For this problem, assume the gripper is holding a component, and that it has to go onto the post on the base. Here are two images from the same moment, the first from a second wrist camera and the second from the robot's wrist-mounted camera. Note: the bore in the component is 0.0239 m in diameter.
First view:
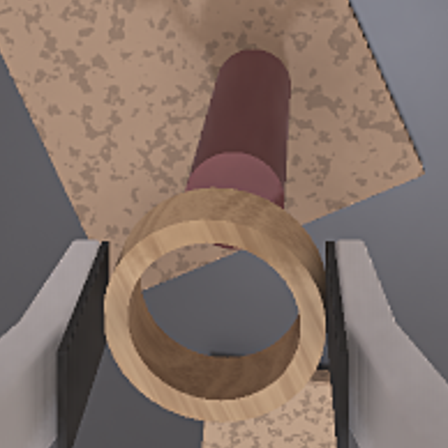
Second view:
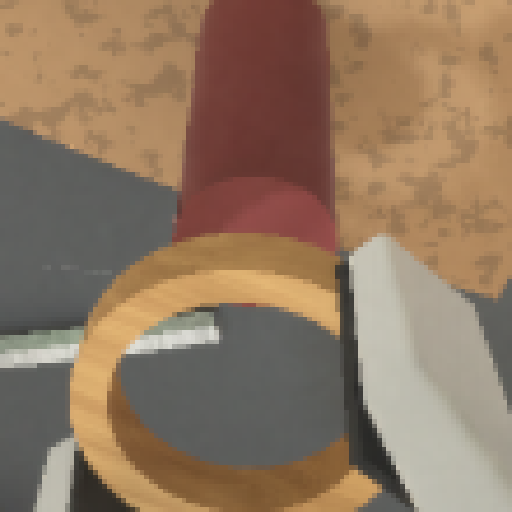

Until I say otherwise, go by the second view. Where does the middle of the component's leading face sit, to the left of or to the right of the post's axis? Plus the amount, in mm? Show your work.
Leading end at x=246, y=369, post at x=255, y=243
Gap along the axis ≈ 24.3 mm
Pushed straight on, it lands at x=252, y=241
Its miss has a component of 3.1 px left
Scale that way ≈ 9.59 px/mm
Offset = 3.1 / 9.59 = 0.3 mm
Answer: Left, 0.3 mm

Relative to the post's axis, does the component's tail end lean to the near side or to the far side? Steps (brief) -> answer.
If it were straight, the component would be seen about 36° from end-on
It's seen about 31° from end-on
Its tail end leans 36 - 31 = 5° to the near side, so its leading end points to the far side
Answer: Near side
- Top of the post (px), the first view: x=234, y=200
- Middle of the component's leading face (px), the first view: x=221, y=284
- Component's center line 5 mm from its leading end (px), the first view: x=216, y=307
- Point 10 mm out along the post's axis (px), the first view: x=229, y=231
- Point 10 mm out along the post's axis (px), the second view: x=253, y=292
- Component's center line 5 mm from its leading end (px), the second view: x=243, y=394
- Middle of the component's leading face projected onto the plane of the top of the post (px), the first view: x=235, y=202

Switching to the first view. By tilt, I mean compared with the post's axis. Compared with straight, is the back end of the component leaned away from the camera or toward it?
Away from the camera
